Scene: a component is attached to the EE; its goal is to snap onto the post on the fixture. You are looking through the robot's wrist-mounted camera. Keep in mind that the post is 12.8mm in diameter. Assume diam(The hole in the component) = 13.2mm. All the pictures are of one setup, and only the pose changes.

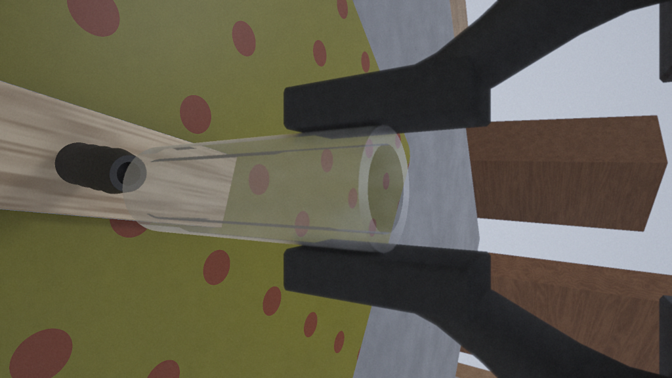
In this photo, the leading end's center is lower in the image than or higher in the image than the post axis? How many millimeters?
Lower, 1.8 mm
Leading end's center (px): [164, 188]
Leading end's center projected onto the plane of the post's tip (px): [103, 175]
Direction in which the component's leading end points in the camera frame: [-0.86, 0.00, 0.51]

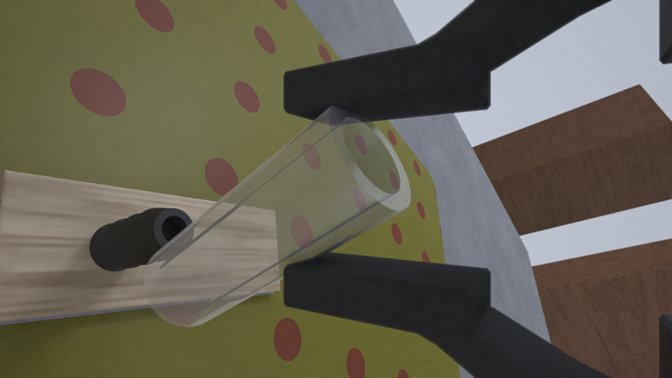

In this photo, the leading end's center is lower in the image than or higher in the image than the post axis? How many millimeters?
Lower, 12.3 mm
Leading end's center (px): [186, 283]
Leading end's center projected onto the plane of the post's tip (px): [179, 285]
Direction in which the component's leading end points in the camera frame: [-0.72, 0.49, 0.49]

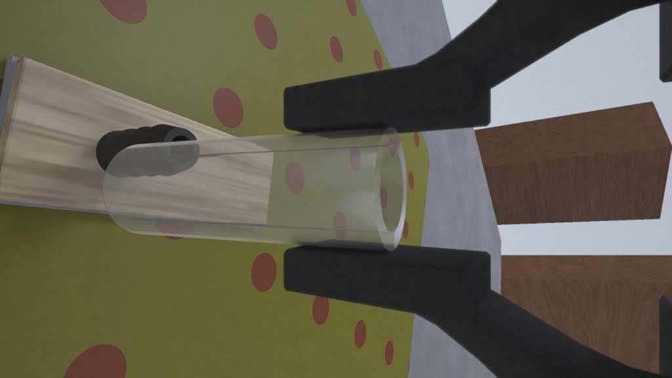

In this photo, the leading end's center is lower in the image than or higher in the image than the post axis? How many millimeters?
Lower, 8.5 mm
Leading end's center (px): [144, 189]
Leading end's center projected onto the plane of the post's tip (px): [136, 189]
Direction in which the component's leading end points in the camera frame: [-0.92, 0.00, 0.40]

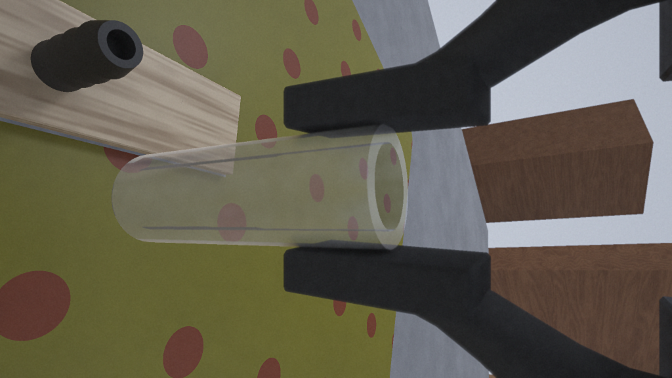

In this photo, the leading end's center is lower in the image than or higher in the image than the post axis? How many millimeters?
Lower, 32.6 mm
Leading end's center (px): [153, 198]
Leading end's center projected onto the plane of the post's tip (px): [132, 198]
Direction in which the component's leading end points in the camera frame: [-0.89, 0.04, 0.45]

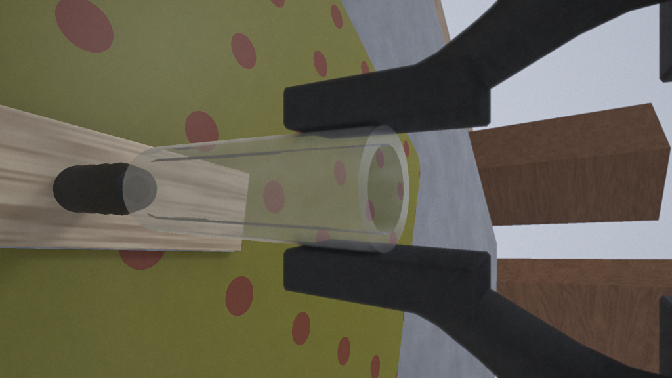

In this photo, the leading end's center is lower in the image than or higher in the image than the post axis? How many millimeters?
0.0 mm
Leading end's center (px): [164, 188]
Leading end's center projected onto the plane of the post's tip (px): [137, 188]
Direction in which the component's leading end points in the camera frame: [-0.86, 0.00, 0.51]

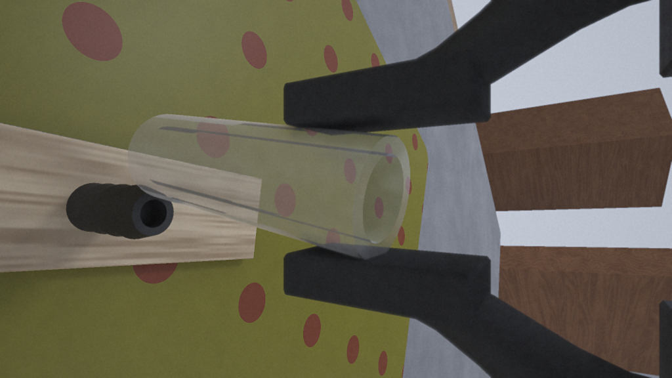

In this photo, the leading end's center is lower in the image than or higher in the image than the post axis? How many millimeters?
Higher, 12.8 mm
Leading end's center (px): [169, 156]
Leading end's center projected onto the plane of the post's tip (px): [157, 156]
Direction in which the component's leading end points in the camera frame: [-0.83, -0.16, 0.53]
